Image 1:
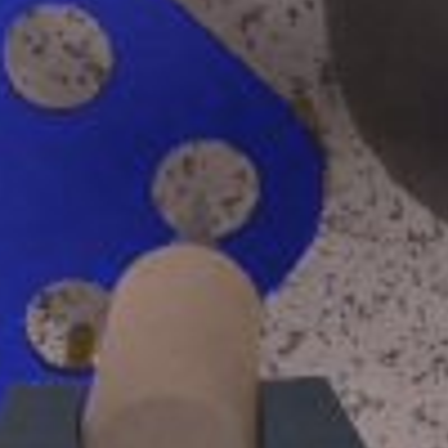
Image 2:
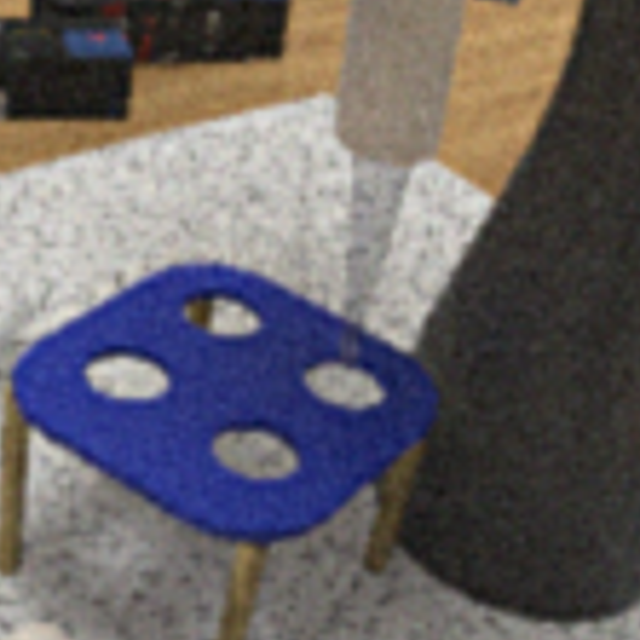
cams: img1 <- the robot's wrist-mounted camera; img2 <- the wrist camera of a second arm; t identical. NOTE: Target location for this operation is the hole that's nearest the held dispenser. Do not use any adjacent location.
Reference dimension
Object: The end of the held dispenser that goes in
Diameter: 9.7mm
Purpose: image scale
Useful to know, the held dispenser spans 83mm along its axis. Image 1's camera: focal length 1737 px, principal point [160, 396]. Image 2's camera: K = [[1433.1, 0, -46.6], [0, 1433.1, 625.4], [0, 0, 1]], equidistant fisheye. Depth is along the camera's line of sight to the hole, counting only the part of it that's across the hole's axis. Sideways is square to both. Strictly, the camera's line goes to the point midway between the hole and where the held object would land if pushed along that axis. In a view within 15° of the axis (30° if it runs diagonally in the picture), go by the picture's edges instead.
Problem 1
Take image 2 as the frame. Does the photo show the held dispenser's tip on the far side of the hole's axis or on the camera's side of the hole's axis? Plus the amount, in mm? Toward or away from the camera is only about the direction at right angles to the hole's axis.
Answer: camera's side, 0.6 mm
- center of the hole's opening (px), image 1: [205, 192]
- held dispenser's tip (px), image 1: [200, 200]
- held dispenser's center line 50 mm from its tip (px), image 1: [182, 336]
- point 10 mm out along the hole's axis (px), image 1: [206, 214]
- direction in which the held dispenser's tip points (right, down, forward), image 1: [0.06, -0.39, 0.92]
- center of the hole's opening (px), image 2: [345, 380]
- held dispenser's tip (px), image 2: [345, 369]
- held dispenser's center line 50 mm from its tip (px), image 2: [392, 99]
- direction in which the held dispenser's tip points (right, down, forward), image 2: [0.02, 0.68, 0.73]
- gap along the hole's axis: 2.5 mm
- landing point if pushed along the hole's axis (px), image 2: [342, 381]
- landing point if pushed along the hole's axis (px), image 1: [200, 194]
